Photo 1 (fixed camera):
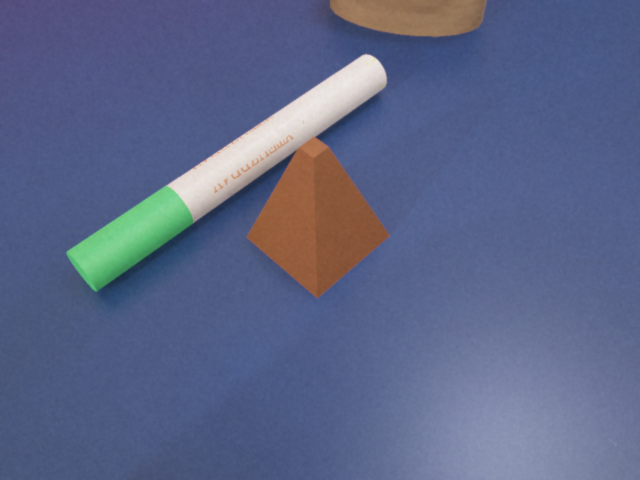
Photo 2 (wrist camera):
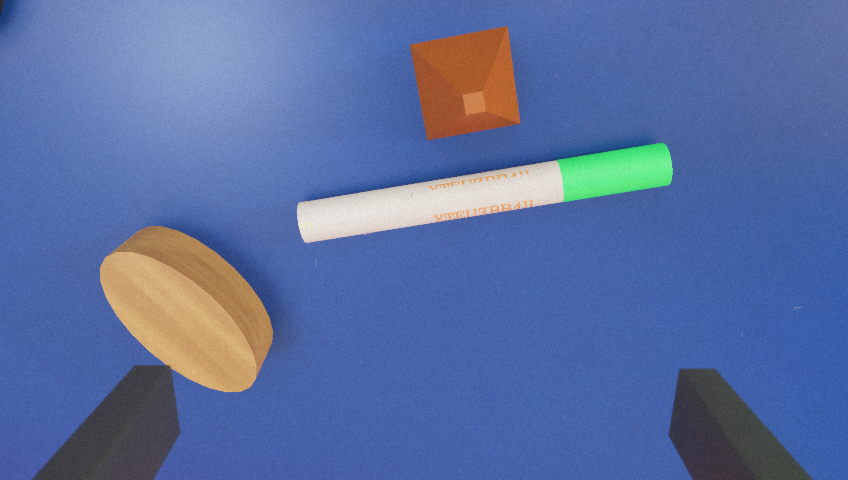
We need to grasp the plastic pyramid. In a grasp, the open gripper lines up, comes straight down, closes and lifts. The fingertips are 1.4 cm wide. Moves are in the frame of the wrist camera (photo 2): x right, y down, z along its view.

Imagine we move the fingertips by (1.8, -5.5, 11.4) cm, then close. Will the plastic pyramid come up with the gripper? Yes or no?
No

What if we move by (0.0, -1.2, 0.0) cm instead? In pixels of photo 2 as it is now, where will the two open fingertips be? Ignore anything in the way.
(175, 331) and (673, 334)

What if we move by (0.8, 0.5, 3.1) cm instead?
(262, 389) and (655, 392)

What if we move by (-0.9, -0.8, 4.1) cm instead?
(202, 323) and (570, 325)

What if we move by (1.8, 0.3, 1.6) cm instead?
(293, 395) and (732, 398)

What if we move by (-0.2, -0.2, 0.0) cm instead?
(165, 386) and (663, 389)
